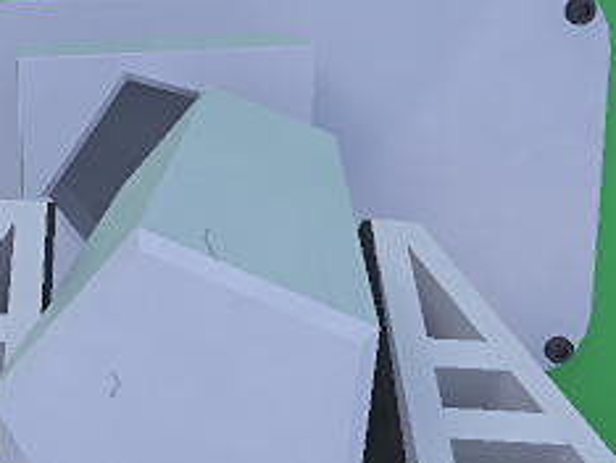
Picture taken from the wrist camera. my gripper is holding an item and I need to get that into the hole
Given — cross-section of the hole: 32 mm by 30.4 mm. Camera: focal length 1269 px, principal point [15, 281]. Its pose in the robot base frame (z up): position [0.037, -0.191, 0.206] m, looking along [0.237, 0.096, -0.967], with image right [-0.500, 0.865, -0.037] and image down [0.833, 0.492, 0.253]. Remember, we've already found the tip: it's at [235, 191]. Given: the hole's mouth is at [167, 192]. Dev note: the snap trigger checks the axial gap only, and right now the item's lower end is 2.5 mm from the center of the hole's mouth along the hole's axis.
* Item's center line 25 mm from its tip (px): [227, 231]
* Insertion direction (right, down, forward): [0.04, -0.25, 0.97]
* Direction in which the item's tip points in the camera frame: [0.20, -0.26, 0.94]
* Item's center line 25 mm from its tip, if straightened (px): [262, 230]
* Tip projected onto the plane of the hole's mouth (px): [233, 188]
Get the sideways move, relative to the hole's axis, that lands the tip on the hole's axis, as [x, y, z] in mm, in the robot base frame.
[5.2, -7.7, 0.0]
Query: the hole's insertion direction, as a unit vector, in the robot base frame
[0.00, 0.00, -1.00]
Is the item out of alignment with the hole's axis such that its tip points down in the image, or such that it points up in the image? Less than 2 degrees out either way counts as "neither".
neither
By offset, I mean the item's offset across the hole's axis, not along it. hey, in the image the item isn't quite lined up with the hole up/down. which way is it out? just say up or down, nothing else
up
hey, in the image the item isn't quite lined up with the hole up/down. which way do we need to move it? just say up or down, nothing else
down
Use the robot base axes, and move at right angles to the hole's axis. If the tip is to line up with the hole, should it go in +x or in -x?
+x
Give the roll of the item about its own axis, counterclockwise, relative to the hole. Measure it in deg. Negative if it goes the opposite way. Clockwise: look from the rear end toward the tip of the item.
-5
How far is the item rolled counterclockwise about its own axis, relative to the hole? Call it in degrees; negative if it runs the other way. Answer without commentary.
-5
